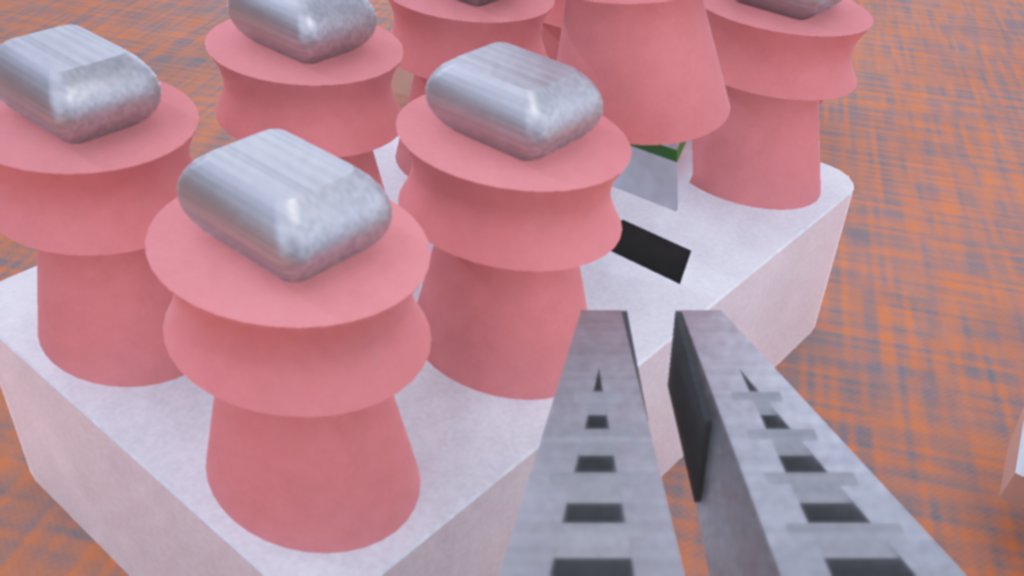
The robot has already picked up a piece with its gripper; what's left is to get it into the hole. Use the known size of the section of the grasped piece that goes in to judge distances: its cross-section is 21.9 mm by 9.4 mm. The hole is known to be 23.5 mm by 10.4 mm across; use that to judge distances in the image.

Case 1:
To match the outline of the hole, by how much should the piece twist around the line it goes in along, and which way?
Anticlockwise, 2.9°.
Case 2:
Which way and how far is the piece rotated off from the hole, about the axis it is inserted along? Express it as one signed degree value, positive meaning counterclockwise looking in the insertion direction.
-2.9°
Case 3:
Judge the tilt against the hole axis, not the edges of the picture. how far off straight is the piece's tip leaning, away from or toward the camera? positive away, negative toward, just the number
+5.9°
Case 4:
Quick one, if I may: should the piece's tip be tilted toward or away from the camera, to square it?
Toward
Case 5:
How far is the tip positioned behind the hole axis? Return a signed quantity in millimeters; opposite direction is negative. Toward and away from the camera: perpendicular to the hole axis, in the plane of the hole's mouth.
1.4
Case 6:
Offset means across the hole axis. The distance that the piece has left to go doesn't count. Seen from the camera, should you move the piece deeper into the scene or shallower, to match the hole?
Shallower
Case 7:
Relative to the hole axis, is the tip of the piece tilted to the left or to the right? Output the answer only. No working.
Right
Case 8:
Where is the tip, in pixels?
(642, 179)
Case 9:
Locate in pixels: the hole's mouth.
(640, 245)
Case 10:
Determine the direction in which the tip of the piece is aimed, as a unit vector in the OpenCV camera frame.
[0.13, 0.76, 0.63]
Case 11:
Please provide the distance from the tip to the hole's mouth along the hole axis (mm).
12.5 mm
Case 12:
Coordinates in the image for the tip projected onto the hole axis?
(649, 184)
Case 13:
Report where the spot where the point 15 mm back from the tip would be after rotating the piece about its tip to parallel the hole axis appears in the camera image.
(653, 98)
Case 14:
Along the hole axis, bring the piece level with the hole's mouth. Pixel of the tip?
(633, 240)
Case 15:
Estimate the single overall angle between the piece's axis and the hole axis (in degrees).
10.6°
